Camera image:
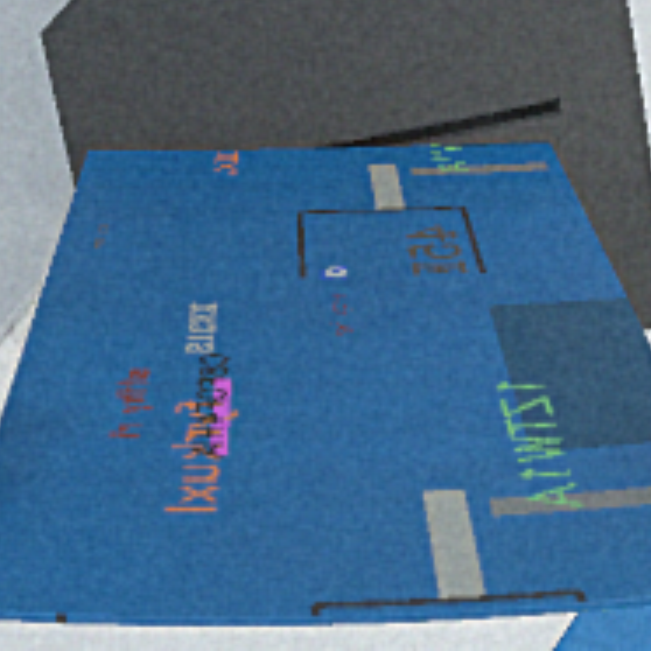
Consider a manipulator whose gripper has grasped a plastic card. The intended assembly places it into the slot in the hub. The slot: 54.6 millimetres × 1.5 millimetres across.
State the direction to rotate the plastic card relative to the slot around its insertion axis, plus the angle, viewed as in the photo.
counterclockwise, 10°

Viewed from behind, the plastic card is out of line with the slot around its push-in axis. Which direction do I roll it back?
Counterclockwise

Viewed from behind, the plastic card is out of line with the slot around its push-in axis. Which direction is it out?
Clockwise

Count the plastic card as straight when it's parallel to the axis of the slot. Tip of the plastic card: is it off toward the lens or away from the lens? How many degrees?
Toward the lens, 6°

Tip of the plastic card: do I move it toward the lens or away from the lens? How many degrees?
Away from the lens, 6°

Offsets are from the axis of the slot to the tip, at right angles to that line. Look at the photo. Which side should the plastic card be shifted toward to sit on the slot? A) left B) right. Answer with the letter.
B

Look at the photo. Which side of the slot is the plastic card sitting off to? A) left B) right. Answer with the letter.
A

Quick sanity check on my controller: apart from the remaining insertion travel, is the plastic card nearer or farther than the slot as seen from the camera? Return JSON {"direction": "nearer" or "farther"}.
{"direction": "nearer"}
